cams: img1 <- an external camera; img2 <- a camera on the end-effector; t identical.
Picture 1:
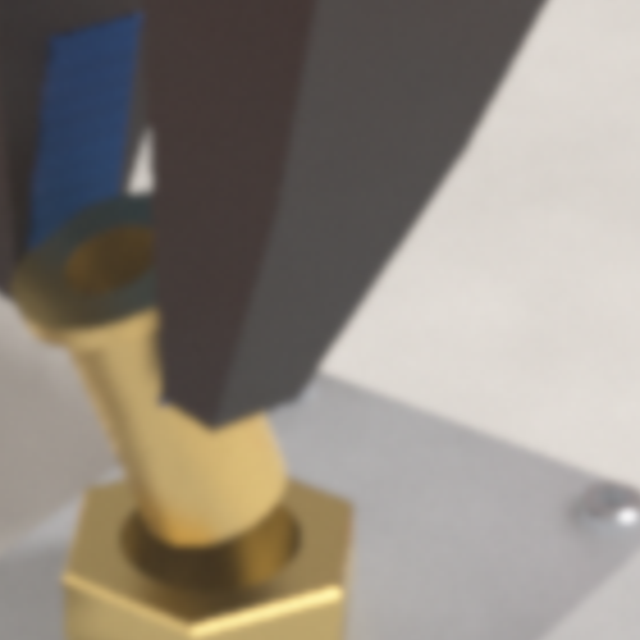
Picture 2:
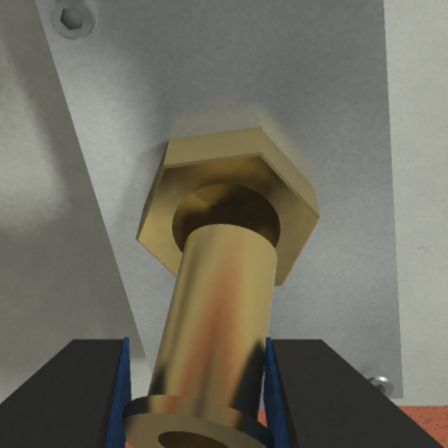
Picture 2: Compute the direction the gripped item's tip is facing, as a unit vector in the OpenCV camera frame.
[0.19, -0.69, 0.69]
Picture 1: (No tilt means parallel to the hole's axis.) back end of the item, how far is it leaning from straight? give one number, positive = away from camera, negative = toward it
-6°
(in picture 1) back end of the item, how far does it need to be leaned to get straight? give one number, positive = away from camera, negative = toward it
+6°
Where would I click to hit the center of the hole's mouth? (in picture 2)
[225, 229]
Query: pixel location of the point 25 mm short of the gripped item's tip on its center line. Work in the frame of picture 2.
[199, 420]
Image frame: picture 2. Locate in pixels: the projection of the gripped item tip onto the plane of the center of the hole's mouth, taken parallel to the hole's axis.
[231, 230]
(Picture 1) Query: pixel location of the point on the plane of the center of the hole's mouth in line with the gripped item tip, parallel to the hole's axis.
[215, 541]
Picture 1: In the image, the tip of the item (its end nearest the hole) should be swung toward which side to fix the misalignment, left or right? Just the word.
left
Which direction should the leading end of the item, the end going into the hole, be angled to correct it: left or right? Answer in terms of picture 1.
left
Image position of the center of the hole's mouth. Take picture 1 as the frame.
[210, 537]
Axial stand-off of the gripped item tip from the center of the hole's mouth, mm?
5.7 mm
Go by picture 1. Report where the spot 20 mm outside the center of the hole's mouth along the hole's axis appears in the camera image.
[208, 355]
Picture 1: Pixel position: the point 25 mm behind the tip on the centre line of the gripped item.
[124, 286]
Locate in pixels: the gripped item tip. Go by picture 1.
[214, 491]
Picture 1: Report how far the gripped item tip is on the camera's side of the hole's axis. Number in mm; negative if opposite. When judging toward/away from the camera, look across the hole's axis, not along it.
+0.7
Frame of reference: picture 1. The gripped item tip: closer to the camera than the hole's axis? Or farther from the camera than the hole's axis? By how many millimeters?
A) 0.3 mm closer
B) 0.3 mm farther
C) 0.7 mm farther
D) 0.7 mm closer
D
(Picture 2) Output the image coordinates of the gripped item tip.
[230, 252]
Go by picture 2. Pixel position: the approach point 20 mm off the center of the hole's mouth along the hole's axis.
[223, 320]
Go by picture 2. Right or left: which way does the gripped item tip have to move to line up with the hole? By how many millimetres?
left, 0.8 mm
